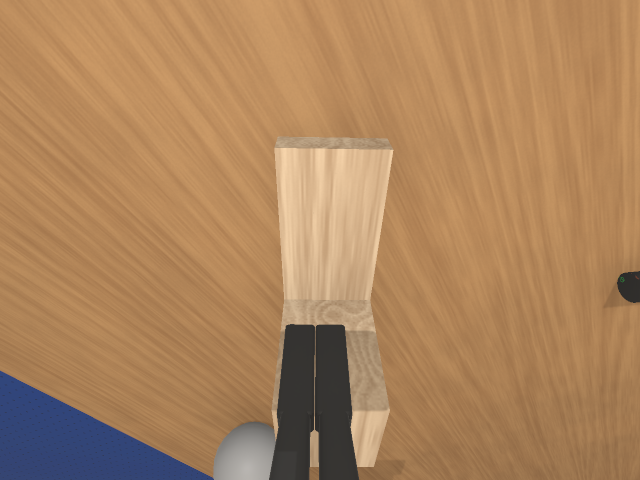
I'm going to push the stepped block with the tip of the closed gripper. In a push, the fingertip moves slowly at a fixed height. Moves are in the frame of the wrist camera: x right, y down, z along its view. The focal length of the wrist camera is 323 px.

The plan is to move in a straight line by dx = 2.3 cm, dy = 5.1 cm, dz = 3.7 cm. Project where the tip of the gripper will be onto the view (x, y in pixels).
(370, 427)

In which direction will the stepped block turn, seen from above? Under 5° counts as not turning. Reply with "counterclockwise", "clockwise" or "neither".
clockwise

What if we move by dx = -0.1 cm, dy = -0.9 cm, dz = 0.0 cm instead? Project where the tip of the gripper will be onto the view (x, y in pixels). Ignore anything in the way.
(312, 306)

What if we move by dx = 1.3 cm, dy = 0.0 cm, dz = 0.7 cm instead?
(353, 327)

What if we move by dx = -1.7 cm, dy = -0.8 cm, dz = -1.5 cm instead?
(252, 322)

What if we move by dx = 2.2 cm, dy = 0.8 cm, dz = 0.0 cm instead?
(383, 358)

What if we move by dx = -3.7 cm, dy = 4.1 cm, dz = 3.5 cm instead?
(230, 406)

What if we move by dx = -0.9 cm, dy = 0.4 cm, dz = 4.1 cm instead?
(296, 317)

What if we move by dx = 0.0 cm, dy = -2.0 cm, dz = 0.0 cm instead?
(314, 272)

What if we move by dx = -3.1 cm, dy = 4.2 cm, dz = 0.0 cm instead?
(217, 465)
